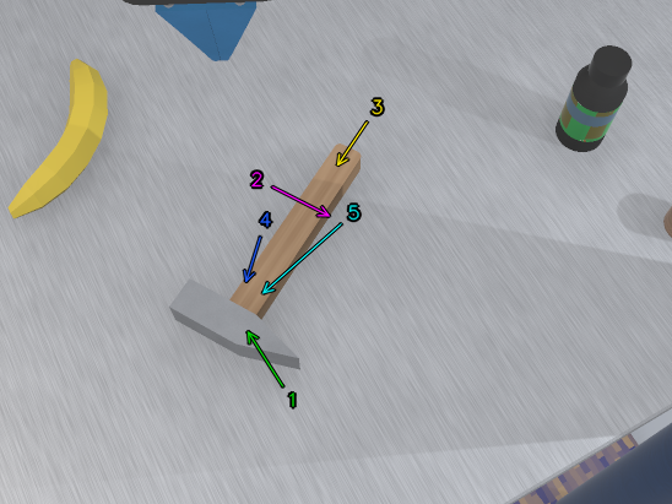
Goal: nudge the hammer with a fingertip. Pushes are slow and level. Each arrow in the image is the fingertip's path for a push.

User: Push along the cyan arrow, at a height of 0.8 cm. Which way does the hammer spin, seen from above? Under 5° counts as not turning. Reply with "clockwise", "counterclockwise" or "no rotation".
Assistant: counterclockwise
